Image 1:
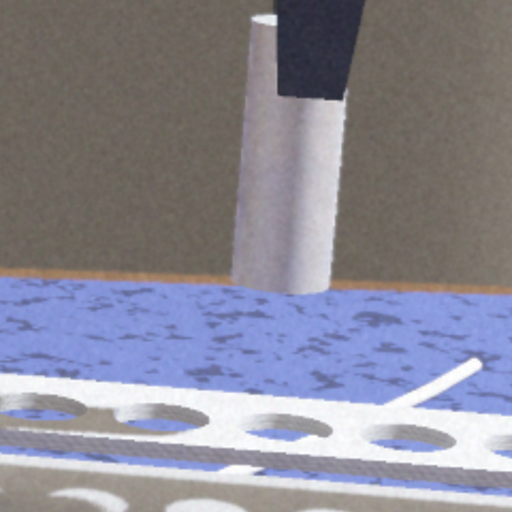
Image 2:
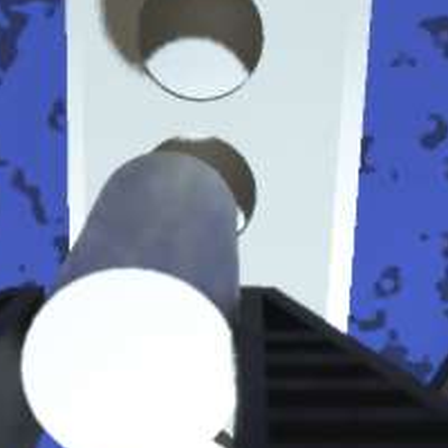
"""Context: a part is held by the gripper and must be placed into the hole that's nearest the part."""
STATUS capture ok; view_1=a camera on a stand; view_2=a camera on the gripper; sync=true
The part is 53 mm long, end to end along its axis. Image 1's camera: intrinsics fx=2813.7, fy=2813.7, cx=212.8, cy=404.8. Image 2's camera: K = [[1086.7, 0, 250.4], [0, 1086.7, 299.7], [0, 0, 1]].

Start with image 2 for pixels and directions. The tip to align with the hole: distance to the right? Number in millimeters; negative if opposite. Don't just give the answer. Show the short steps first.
Tip at [166, 222], hole at [195, 194]
Gap along the axis ≈ 31.1 mm
Pushed straight in, it lands at [180, 173]
Its miss has a component of 14.4 px to the left
Scale that way ≈ 6.05 px/mm
Offset = 14.4 / 6.05 = 2.4 mm
So: 2.4
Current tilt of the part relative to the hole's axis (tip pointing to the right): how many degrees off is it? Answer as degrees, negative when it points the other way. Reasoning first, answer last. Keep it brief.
Tip at [166, 222]
50 mm back along its center line: [134, 360]
If it were straight, that would be at [127, 360]
The difference has a component of 6.4 px to the right
At about 10.59 px/mm, that's 6.4 / 10.59 = 0.6 mm
Its back end leans asin(0.6 / 50) = 1° that way, so its tip points to the left
So: -1
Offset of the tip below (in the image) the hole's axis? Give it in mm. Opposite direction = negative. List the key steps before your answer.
Tip at [166, 222], hole at [195, 194]
Gap along the axis ≈ 31.1 mm
Pushed straight in, it lands at [180, 173]
Its miss has a component of 21.0 px toward the top of the picture
Scale that way ≈ 5.92 px/mm
Offset = 21.0 / 5.92 = 3.5 mm
So: -3.5
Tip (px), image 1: [280, 282]
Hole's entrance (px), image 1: [284, 427]
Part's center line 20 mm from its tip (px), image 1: [288, 185]
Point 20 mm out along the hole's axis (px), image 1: [292, 333]
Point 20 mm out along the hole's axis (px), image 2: [188, 226]
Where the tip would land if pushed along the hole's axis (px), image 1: [267, 429]
